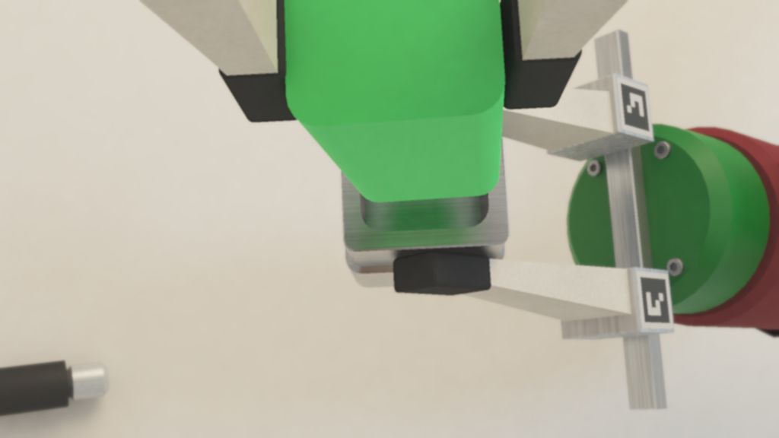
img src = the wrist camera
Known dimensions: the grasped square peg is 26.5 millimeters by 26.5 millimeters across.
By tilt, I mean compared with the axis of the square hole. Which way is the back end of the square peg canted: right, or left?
It's canted left.

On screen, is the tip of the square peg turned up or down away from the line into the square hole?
up

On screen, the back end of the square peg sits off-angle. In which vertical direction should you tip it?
Up
